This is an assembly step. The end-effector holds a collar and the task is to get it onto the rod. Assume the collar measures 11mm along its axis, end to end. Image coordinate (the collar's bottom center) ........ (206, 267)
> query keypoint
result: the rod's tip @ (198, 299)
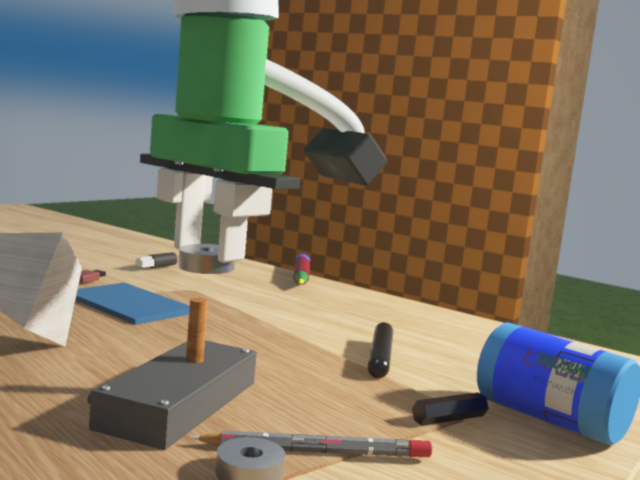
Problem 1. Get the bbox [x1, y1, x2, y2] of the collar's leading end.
[178, 261, 234, 274]
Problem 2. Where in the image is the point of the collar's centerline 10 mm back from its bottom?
(207, 251)
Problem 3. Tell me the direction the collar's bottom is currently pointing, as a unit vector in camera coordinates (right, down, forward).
[-0.07, 0.98, 0.18]
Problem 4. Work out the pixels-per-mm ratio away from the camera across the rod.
0.4
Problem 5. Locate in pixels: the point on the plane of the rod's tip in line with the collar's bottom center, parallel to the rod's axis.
(204, 298)
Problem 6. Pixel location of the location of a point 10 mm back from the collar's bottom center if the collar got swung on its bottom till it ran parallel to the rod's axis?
(207, 251)
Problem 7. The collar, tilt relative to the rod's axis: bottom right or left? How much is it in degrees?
right, 1°
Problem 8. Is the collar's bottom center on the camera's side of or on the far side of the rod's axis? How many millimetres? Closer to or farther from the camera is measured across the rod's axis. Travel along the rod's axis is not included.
Can't tell exactly from this view: somewhere between 1.0 mm to the far side and 11.0 mm to the far side. I'd look again from closer, or from another side.
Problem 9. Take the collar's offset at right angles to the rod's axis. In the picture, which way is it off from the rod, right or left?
right
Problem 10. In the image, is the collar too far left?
No
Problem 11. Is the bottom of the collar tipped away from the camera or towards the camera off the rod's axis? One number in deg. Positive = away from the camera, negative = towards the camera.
0
